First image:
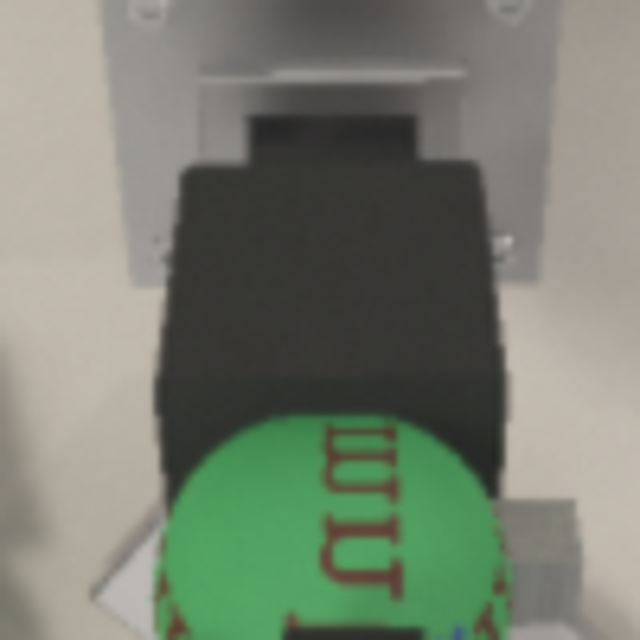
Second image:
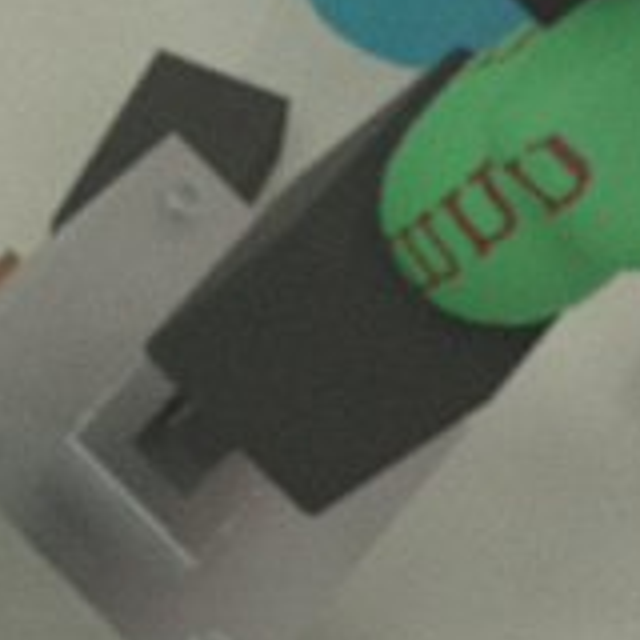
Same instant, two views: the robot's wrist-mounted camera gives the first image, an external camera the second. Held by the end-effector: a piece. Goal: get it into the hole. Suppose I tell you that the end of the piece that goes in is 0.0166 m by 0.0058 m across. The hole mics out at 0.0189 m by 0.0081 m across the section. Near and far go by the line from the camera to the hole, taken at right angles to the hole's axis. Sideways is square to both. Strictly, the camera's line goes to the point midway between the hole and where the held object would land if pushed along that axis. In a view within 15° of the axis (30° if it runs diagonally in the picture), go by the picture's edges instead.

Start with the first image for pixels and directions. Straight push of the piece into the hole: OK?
Yes. It's lined up and straight, so slide it straight in.
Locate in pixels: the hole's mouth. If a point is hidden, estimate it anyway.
x=333, y=147
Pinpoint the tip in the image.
x=333, y=165
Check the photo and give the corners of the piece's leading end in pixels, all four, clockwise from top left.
x=259, y=144, x=406, y=142, x=406, y=185, x=261, y=187
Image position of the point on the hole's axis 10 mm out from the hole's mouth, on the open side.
x=332, y=199
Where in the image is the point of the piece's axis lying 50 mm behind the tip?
x=332, y=489
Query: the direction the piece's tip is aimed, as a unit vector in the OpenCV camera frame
[0.01, -0.63, 0.77]
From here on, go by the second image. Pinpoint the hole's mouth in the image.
x=210, y=412
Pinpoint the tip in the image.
x=226, y=402
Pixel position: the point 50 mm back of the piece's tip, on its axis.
x=478, y=215
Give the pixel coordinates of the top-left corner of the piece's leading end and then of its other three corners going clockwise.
x=249, y=335, x=287, y=374, x=203, y=471, x=163, y=431
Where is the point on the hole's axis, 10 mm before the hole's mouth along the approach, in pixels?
x=256, y=379
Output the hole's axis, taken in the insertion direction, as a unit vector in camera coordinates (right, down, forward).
[-0.31, 0.45, 0.84]
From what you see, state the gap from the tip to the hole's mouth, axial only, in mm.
3 mm
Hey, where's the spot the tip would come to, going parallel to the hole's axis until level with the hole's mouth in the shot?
x=211, y=413
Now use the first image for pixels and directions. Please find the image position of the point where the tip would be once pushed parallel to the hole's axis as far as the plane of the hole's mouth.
x=333, y=147
